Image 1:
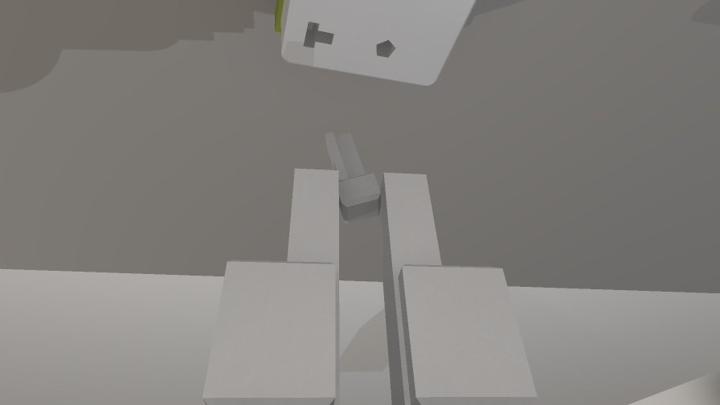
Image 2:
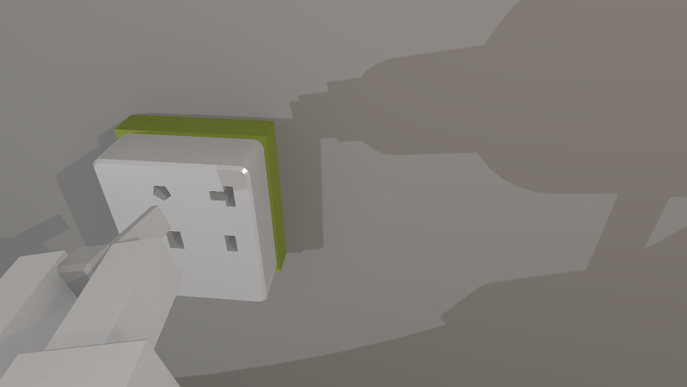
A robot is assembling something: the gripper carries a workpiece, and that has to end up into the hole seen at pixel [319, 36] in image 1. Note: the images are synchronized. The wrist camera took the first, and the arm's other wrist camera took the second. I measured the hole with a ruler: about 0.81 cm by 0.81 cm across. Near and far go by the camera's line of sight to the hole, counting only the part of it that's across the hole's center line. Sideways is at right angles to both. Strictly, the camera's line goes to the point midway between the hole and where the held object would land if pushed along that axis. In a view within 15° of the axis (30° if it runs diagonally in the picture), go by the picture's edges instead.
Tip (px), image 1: (338, 139)
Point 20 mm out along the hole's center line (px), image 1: (323, 79)
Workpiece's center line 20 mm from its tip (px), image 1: (357, 196)
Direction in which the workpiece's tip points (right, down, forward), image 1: [-0.27, -0.81, 0.52]
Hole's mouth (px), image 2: (222, 196)
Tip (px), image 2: (154, 218)
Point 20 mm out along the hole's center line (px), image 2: (200, 236)
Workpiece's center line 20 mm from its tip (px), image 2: (97, 270)
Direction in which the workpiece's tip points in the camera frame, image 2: [0.26, -0.53, 0.81]
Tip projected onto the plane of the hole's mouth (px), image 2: (195, 161)
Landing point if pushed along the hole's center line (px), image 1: (330, 75)
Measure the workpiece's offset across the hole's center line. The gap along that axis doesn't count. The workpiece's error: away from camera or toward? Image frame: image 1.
Away from the camera.
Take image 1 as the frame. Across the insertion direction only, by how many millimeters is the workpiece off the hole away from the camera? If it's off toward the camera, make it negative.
+14 mm
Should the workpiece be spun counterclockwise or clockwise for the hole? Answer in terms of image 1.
Clockwise
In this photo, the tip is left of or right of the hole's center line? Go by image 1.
Right
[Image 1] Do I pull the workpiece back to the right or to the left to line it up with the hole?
left
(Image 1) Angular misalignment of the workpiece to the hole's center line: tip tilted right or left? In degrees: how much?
Left, 9°
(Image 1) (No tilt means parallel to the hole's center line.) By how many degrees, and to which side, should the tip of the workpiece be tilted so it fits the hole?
9° to the right
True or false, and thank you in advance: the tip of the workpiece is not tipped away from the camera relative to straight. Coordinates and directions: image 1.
True
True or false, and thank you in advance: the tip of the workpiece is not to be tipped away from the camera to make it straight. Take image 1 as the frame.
False
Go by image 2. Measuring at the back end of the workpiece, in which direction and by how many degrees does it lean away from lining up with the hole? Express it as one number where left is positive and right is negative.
+9°
